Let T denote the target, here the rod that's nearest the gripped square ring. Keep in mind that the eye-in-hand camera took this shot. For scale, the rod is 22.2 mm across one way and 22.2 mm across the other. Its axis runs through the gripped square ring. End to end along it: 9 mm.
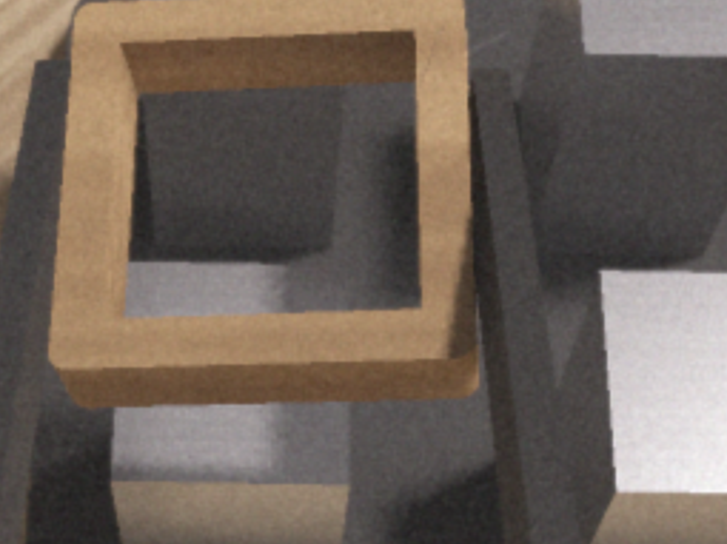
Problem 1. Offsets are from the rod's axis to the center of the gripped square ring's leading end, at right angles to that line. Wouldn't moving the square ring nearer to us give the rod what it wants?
Yes
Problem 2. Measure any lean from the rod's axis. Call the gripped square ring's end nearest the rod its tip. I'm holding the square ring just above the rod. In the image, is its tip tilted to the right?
Yes
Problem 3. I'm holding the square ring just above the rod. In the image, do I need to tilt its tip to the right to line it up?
No
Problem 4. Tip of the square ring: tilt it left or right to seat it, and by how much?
Left by 7°
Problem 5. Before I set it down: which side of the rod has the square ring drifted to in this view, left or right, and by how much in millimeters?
Right, 3.9 millimeters
